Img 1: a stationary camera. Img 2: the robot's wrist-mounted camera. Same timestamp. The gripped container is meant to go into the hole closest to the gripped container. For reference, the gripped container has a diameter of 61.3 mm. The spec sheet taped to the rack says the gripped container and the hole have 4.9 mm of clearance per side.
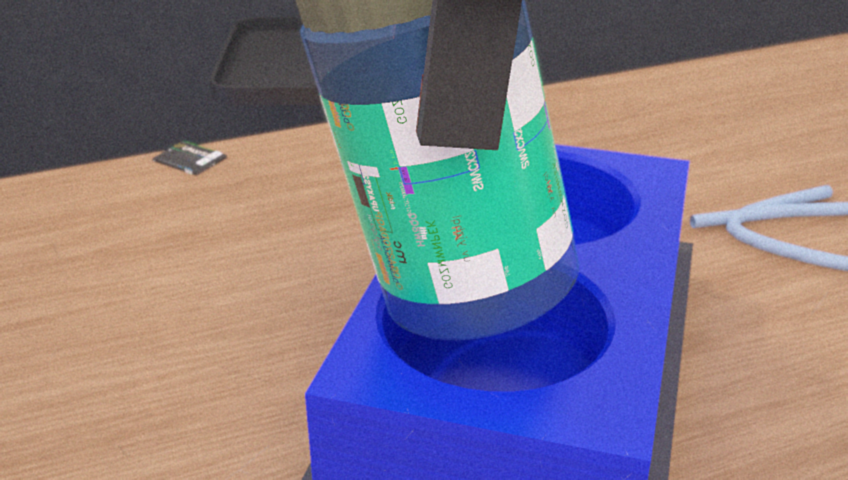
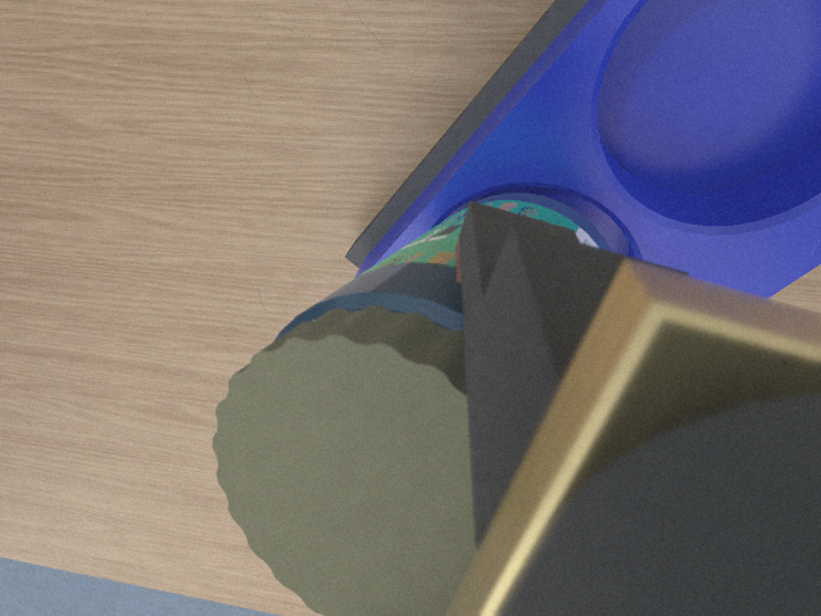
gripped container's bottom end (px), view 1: (483, 286)
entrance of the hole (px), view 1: (494, 312)
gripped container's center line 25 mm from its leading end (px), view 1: (464, 216)
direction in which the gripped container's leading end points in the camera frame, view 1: [0.25, 0.86, 0.45]
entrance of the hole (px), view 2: (524, 292)
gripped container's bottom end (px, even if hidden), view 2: (518, 289)
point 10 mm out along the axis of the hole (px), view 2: (523, 308)
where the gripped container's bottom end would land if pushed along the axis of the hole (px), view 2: (519, 278)
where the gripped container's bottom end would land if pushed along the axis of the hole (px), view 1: (482, 305)
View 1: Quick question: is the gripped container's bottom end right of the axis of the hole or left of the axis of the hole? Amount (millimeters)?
4.0 mm left
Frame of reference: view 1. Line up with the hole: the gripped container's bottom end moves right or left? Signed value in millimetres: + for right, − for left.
4.0
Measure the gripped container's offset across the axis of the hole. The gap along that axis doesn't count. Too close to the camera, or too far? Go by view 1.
Too far.
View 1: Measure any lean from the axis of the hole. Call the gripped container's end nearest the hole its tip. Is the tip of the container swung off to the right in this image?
Yes.
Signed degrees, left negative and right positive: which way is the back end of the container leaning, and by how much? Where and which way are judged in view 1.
-14°
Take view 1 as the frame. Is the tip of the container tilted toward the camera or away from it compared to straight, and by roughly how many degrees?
Toward the camera, 3°
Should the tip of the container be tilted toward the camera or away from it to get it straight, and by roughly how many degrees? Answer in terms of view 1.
Away from the camera, 3°
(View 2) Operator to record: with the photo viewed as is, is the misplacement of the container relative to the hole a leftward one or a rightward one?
Leftward
